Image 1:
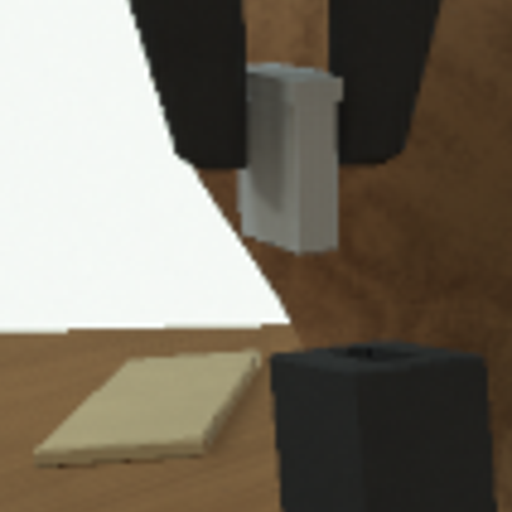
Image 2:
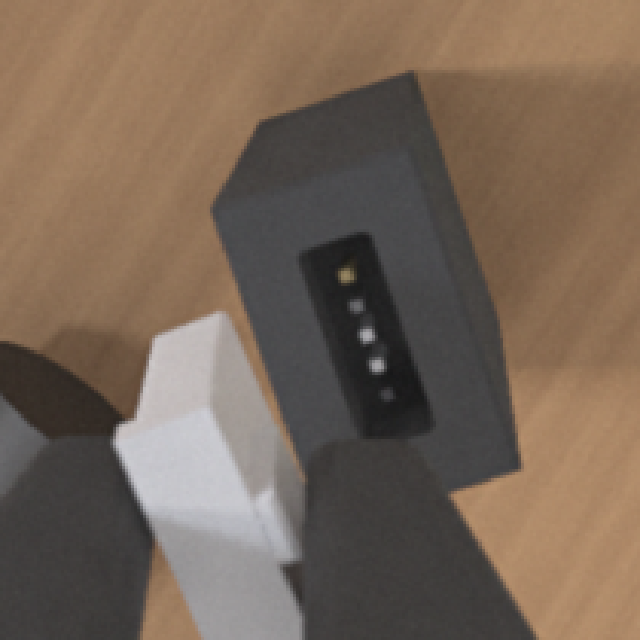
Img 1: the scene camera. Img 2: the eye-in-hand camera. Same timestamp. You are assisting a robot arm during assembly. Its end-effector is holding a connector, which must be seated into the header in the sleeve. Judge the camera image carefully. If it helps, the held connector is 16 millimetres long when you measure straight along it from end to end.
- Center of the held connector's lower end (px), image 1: (289,243)
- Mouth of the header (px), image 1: (374,354)
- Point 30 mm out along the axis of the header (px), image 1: (349,39)
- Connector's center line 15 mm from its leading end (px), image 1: (284,84)
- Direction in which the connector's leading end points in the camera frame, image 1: [0.01, 0.97, 0.23]
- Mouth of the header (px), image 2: (366,341)
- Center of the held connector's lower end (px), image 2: (233,422)
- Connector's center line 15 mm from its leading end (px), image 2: (219,542)
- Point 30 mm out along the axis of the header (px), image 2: (349,498)
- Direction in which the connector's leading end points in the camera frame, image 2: [0.01, -0.19, 0.98]
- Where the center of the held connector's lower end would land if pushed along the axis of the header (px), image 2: (249,370)
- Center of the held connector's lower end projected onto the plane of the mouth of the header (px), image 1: (299,362)

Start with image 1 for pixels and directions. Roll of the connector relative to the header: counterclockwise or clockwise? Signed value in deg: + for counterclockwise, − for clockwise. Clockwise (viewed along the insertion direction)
3

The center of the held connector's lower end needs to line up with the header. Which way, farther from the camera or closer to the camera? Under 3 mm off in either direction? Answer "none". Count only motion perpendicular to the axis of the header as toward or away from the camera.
none

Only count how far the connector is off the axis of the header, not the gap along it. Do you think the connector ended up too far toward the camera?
Yes

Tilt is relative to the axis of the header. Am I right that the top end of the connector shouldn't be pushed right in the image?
Yes

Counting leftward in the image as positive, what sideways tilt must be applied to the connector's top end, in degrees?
3°

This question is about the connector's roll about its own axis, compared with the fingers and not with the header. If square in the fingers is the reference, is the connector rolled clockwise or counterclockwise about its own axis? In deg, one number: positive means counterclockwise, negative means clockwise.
22

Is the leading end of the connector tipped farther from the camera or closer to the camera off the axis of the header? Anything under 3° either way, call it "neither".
Farther

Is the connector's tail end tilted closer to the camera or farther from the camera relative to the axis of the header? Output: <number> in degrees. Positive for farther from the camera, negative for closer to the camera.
-6
